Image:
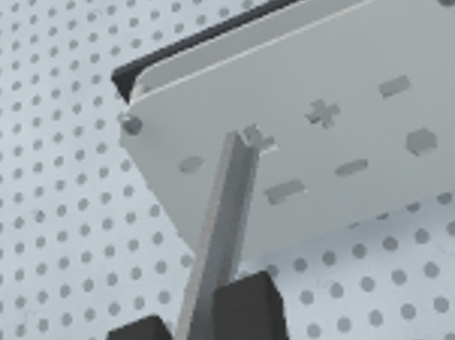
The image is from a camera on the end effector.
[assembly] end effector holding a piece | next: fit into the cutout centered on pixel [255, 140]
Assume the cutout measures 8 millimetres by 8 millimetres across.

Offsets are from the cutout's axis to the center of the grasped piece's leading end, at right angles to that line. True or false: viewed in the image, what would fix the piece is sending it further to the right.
True
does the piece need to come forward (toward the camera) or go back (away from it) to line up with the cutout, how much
back, 6.8 mm
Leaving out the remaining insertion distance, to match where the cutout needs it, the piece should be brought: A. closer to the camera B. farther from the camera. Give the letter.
B
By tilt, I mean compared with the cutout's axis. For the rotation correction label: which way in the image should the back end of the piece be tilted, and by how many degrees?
Right, 6°
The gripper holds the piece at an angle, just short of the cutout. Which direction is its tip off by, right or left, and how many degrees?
Right, 6 degrees
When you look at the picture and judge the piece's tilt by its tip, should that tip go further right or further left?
The tip should go further left.
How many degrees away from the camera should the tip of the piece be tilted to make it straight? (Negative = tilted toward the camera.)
3°
